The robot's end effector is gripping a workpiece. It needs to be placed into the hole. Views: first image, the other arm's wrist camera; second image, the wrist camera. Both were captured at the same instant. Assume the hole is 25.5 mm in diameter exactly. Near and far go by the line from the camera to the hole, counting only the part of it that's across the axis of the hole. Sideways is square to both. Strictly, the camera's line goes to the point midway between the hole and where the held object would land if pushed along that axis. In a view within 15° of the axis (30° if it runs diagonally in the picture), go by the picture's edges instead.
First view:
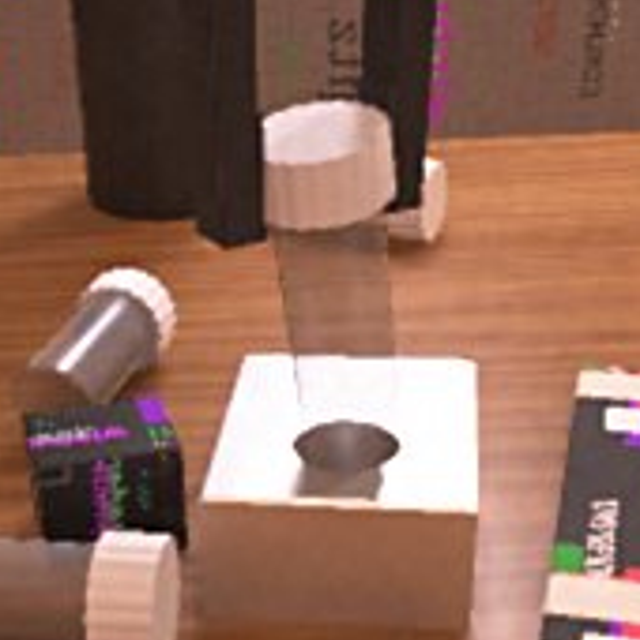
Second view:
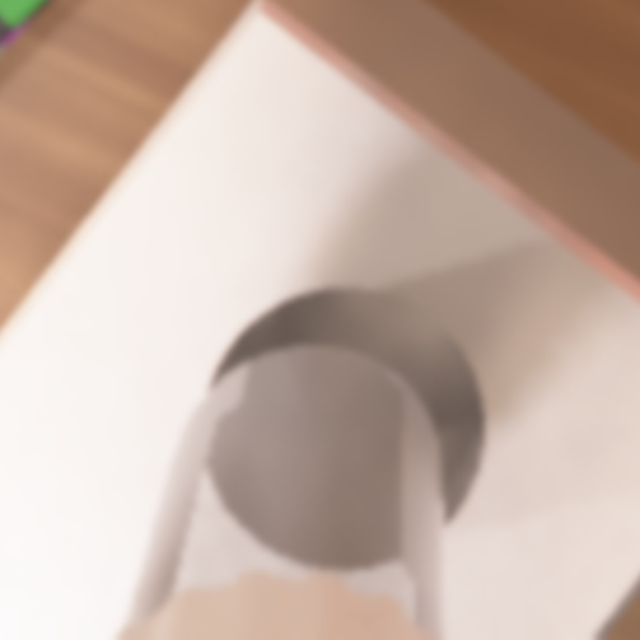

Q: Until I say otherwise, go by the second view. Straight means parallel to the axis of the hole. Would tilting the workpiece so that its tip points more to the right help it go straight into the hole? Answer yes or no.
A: yes

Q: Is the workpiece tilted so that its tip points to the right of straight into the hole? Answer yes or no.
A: no

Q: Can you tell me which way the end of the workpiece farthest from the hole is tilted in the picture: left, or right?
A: Right

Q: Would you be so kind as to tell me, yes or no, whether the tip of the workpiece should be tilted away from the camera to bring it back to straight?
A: No

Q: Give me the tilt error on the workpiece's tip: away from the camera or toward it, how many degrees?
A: Away from the camera, 7°

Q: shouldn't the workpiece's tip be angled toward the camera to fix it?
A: yes

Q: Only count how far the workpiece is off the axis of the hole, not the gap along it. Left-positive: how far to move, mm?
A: -1 mm

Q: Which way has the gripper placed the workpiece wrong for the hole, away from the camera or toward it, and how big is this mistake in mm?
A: Away from the camera, 1 mm.
